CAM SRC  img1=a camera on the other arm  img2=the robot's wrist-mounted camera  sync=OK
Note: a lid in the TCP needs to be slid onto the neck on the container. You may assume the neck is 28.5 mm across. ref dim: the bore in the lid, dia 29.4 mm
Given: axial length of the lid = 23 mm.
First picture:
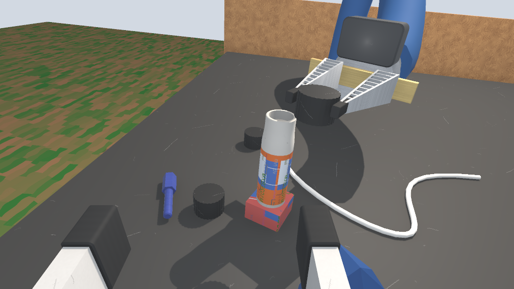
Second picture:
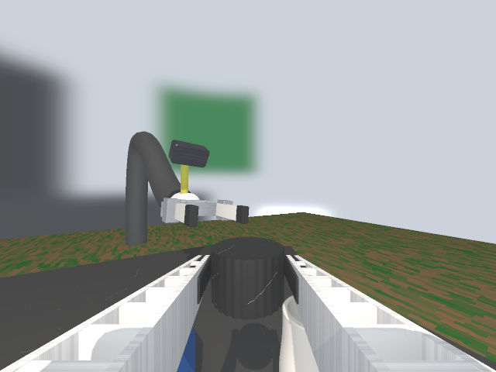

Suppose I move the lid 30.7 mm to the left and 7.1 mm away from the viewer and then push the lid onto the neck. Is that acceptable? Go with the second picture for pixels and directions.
Not yet. That move goes the wrong way. Shift the lid 30.7 mm to the right and 7.1 mm away from the viewer. Then guide it straight on.
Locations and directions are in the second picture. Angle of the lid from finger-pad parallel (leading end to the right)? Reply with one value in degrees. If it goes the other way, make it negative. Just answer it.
0
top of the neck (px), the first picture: (281, 115)
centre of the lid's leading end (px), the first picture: (314, 117)
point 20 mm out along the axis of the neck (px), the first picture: (283, 94)
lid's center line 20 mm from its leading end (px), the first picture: (318, 94)
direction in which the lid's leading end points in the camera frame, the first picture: [-0.07, 0.86, 0.51]
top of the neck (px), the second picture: (311, 309)
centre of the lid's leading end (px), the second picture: (247, 294)
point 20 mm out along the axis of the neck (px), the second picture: (311, 269)
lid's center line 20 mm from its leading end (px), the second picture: (247, 252)
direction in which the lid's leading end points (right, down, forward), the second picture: [0.00, 1.00, 0.00]
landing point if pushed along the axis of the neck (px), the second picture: (247, 312)
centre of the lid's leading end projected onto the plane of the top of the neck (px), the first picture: (312, 126)
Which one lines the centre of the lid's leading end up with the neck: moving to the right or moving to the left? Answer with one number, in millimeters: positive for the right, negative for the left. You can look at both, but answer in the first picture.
-28.8
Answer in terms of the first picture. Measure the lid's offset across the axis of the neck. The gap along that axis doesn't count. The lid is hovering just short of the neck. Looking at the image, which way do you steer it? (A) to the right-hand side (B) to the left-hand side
B
